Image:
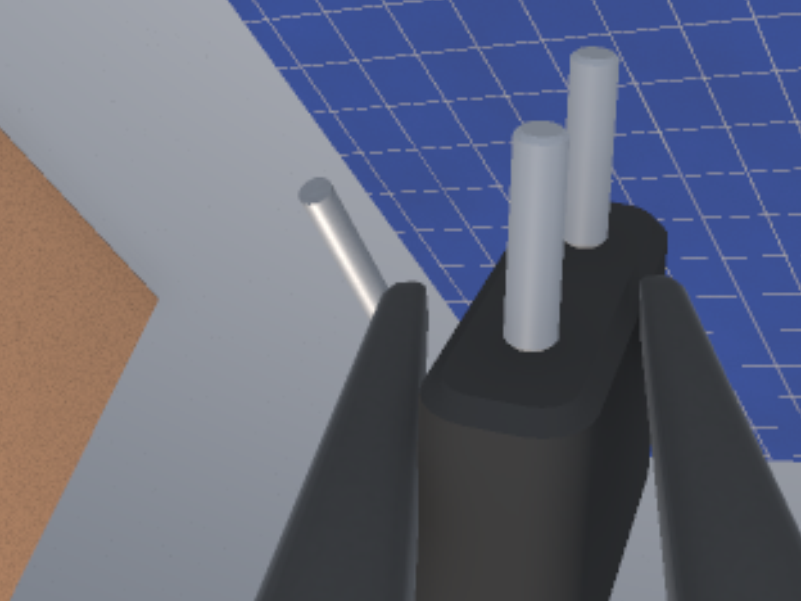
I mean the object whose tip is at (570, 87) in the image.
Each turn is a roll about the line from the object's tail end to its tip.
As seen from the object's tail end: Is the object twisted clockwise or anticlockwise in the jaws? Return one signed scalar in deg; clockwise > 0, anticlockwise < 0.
-15
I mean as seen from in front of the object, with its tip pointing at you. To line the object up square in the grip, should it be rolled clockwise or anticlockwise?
anticlockwise
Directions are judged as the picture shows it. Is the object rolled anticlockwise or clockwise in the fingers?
clockwise
